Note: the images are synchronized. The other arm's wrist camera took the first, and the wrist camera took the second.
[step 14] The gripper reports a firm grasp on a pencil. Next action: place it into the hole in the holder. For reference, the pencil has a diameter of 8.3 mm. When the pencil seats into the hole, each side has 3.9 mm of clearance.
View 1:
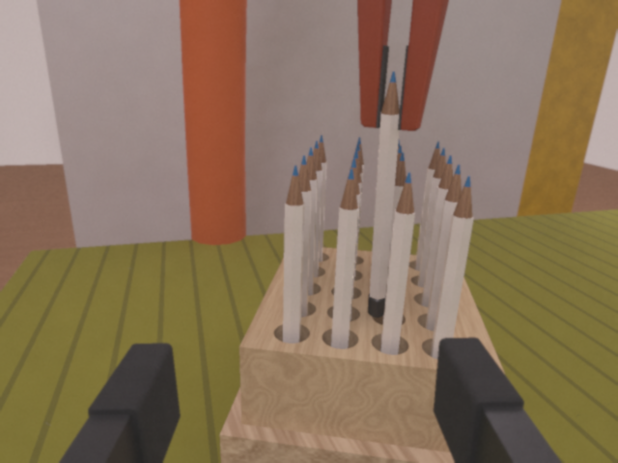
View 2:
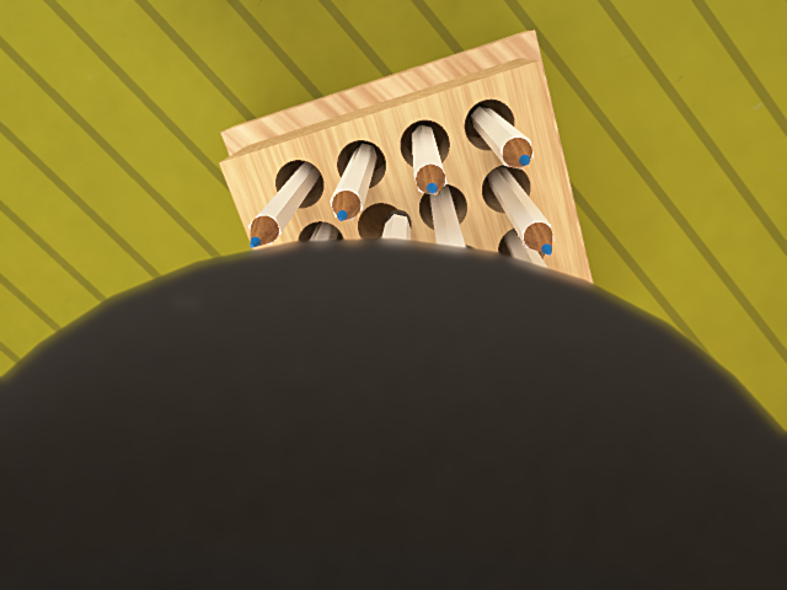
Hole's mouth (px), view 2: [381, 226]
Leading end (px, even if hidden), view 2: [398, 221]
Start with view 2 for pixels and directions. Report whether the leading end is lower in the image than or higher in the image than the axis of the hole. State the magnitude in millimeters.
2.0 mm higher
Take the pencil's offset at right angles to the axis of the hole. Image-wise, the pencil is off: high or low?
High
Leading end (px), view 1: [376, 313]
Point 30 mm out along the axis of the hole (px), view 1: [394, 260]
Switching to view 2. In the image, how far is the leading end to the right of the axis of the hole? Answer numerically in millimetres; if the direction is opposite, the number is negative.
+5.7
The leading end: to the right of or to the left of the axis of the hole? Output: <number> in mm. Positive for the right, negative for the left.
+5.7
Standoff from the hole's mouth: 1.5 mm
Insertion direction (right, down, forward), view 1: [-0.03, 0.94, 0.35]
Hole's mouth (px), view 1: [388, 317]
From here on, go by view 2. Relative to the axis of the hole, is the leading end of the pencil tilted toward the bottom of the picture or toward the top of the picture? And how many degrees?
6 degrees down
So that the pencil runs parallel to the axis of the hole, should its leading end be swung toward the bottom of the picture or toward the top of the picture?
Up
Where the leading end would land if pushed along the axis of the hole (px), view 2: [398, 220]
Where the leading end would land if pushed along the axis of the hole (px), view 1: [375, 316]
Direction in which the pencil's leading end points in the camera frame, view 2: [0.02, -0.24, 0.97]
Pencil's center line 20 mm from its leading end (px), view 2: [397, 231]
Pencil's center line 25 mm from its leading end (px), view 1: [379, 268]
